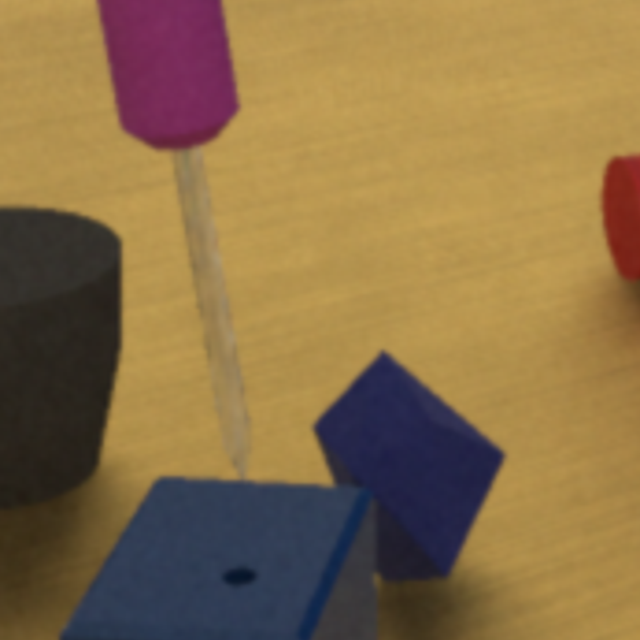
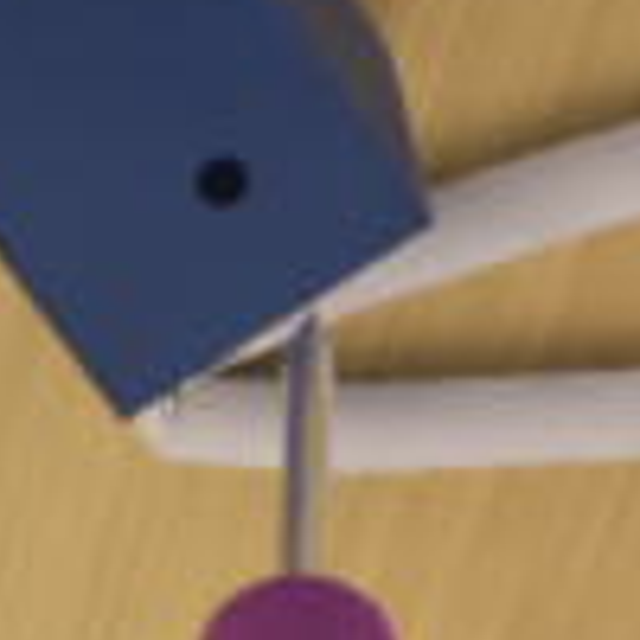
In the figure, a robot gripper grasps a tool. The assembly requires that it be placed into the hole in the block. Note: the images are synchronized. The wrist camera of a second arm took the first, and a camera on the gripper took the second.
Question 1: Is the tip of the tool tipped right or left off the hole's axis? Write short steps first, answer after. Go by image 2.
Tip at (311, 312)
20 mm back along its center line: (303, 504)
If it were straight, that would be at (342, 479)
The difference has a component of 42.4 px left
At about 19.29 px/mm, that's 42.4 / 19.29 = 2.2 mm
Its rear end leans asin(2.2 / 20) = 6° that way, so its tip points right
Answer: Right
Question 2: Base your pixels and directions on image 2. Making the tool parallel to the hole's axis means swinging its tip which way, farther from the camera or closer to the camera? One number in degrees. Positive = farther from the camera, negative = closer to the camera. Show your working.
Tip at (311, 312)
20 mm back along its center line: (303, 504)
If it were straight, that would be at (342, 479)
The difference has a component of 18.6 px farther from the camera
At about 16.9 px/mm, that's 18.6 / 16.9 = 1.1 mm
Its rear end leans asin(1.1 / 20) = 3° that way, so its tip points closer to the camera
Answer: 3
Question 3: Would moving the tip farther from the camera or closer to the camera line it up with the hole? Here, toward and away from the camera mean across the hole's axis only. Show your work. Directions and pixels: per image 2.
Image 2: tip at (311, 312), hole at (223, 181)
Image 1: tip at (244, 480), hole at (239, 576)
Let g be the gap along the axis, d the offset away from image 2's camera, and s the offset to the right in image 2
s ≈ 3.7 mm
In image 2 it looks 8.0 mm out along the axis: 0.41 g + 0.91 d - 0.02 s = 8.0
In image 1 it looks 8.2 mm out along the axis: 0.87 g - 0.38 d - 0.31 s = 8.2
Solving: g = 12.2 mm, d = 3.4 mm
Answer: Closer
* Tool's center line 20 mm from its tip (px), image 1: (207, 272)
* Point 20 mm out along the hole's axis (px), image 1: (231, 377)
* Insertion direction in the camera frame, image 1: [-0.03, 0.95, 0.33]
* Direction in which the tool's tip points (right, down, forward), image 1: [0.09, 0.94, 0.32]
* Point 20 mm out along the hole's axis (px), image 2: (246, 332)
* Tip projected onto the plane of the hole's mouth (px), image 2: (295, 221)
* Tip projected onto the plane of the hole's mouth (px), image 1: (249, 603)
